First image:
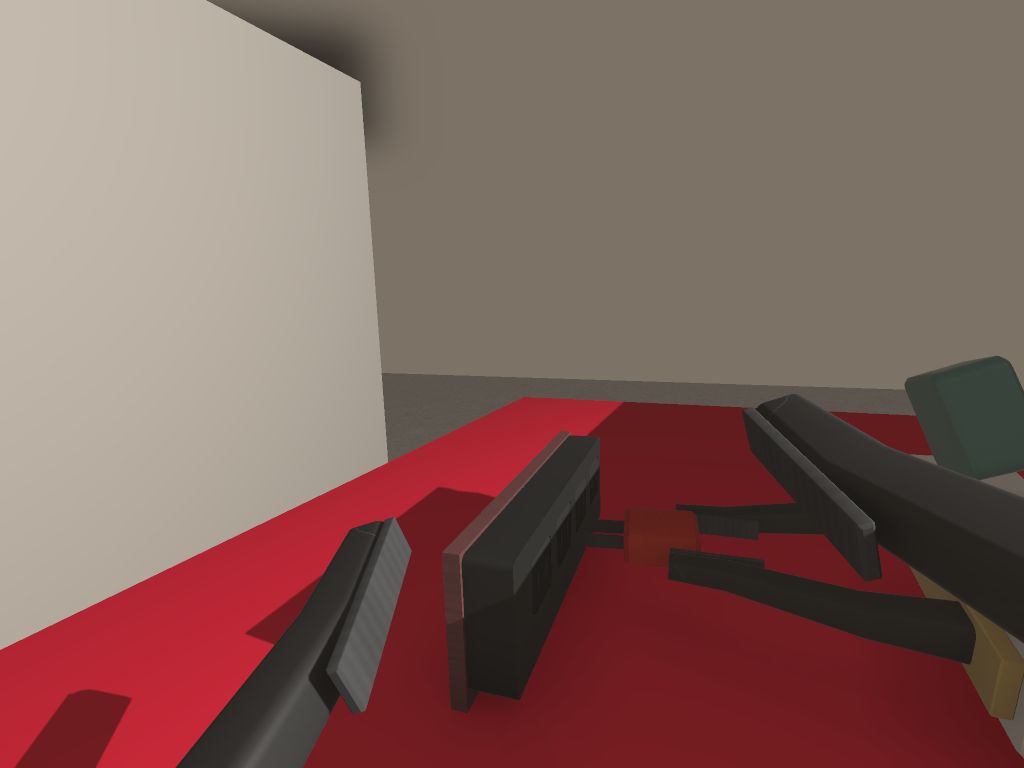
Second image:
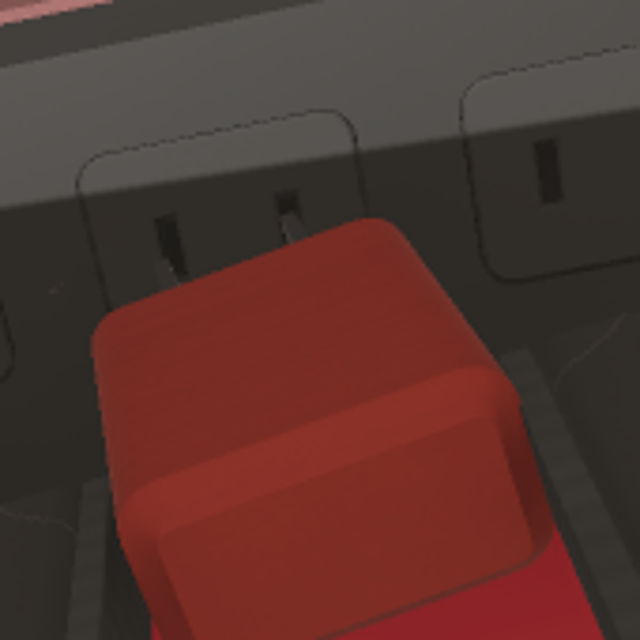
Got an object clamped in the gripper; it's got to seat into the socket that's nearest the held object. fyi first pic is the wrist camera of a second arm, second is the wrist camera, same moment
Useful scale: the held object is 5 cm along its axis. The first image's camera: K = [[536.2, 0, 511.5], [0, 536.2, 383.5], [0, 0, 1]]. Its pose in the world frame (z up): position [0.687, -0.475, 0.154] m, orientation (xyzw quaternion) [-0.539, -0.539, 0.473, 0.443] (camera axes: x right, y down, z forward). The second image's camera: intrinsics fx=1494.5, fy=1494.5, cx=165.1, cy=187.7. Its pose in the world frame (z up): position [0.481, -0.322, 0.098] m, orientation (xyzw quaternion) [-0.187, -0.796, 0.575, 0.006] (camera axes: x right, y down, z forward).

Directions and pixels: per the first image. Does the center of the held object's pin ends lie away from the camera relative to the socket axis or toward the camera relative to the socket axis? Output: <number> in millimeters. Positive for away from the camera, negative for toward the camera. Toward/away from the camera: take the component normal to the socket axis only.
-0.9
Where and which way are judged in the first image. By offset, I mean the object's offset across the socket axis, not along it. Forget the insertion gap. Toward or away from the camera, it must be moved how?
Away from the camera
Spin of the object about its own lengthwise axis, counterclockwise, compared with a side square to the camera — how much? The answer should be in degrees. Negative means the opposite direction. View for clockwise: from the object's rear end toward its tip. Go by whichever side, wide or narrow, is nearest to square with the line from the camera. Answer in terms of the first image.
32
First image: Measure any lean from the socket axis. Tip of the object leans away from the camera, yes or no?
No
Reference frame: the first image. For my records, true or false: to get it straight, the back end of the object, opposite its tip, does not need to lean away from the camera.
True
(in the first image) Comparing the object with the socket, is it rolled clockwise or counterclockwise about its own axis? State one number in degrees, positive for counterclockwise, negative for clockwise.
8
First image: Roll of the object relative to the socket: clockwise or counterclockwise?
Counterclockwise
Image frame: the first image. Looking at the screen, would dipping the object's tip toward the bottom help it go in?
No
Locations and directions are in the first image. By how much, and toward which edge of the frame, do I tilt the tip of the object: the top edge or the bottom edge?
3° toward the top edge
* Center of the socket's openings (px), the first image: (564, 533)
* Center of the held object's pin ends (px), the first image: (588, 532)
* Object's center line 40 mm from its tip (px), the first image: (676, 538)
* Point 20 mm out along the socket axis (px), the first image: (605, 538)
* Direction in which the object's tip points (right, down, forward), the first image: [-0.97, 0.00, 0.24]
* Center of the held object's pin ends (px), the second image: (233, 264)
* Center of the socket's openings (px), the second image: (231, 237)
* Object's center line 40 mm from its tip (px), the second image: (318, 472)
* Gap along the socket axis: 12.0 mm
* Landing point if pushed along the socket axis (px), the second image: (227, 219)
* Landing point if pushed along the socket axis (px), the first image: (564, 529)
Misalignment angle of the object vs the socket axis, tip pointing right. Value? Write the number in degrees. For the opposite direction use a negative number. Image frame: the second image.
-5
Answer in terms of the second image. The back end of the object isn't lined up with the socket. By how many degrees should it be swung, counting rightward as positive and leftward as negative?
-5°
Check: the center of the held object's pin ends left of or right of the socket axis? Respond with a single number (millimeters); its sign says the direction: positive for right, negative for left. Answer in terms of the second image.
-0.1
